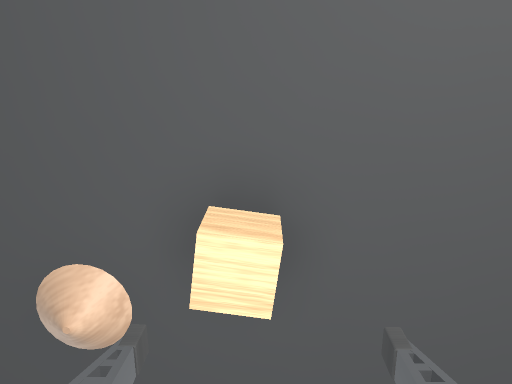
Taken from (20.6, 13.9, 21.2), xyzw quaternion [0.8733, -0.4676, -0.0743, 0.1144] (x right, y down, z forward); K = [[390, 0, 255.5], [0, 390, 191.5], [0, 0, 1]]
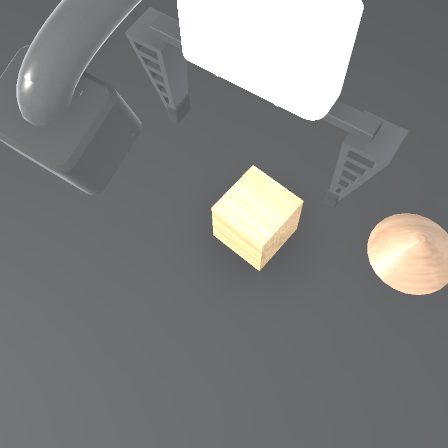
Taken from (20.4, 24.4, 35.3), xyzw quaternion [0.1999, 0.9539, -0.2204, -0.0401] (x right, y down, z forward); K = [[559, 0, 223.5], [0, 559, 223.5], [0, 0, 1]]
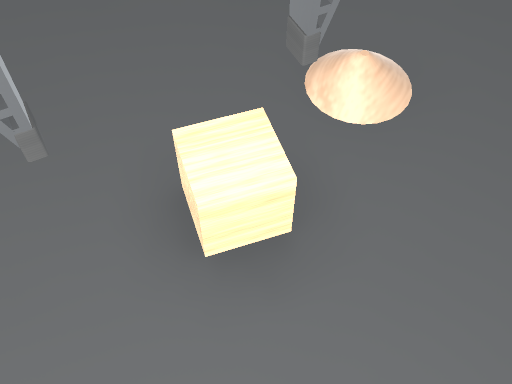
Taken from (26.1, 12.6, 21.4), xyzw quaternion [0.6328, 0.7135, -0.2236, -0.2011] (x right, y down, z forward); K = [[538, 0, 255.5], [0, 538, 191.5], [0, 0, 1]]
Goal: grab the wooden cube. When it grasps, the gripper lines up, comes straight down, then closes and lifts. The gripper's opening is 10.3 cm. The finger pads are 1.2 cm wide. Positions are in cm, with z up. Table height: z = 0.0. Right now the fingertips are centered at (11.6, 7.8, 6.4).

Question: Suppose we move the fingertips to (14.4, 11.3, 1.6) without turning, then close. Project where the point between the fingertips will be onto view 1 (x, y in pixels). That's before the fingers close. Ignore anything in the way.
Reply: (240, 212)

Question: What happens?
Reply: A finger catches its edge, and pushes it aside.

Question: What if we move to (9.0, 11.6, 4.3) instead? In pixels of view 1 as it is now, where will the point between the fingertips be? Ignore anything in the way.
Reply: (171, 312)

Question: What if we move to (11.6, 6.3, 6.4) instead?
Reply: (293, 356)

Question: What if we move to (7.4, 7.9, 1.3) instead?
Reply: (223, 334)
